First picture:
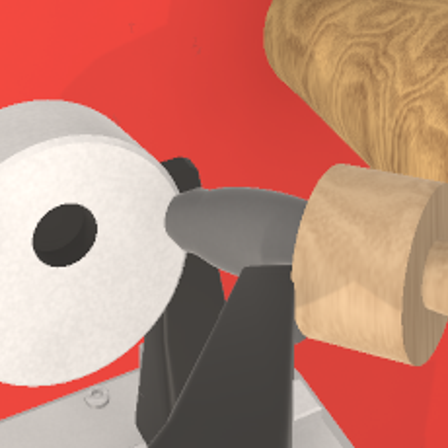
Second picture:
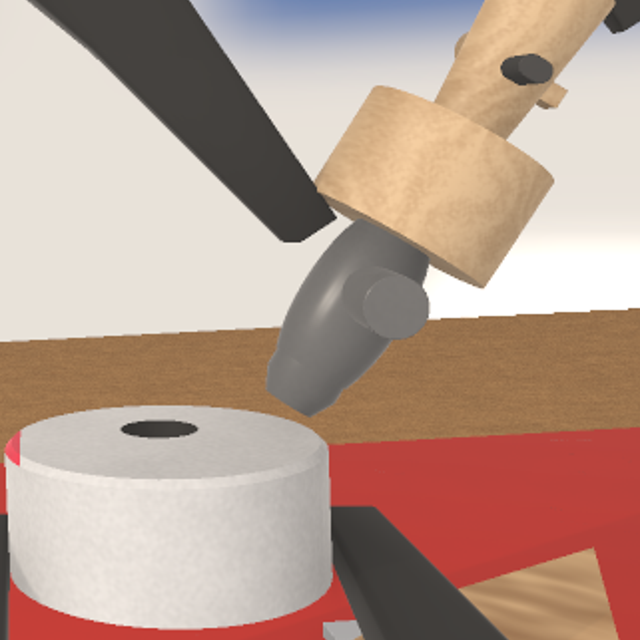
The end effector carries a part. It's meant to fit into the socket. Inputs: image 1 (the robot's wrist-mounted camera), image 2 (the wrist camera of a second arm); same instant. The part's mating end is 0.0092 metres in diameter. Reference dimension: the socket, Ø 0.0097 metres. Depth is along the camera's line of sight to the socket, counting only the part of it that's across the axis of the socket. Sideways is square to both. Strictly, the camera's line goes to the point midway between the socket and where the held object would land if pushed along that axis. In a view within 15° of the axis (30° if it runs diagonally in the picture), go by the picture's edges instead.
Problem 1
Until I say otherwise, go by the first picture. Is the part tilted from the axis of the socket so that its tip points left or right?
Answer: Left
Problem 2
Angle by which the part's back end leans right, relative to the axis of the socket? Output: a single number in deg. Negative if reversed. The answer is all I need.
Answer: 28
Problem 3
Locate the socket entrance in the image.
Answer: (65, 235)
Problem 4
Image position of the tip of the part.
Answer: (176, 215)
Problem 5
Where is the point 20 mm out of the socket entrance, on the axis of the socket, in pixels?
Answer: (120, 301)
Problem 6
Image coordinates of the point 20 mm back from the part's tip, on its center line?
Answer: (301, 243)
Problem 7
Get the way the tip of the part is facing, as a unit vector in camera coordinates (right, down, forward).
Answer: [-0.87, -0.09, 0.48]
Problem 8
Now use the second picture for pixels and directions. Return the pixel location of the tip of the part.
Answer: (287, 402)
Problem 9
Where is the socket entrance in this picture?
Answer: (159, 428)
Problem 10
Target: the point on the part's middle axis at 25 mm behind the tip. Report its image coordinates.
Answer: (398, 231)
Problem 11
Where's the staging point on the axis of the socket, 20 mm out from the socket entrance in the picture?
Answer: (153, 271)
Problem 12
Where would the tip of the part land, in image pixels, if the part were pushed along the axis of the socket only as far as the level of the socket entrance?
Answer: (288, 426)
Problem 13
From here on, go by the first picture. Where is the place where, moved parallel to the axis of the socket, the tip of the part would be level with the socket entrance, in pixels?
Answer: (167, 207)
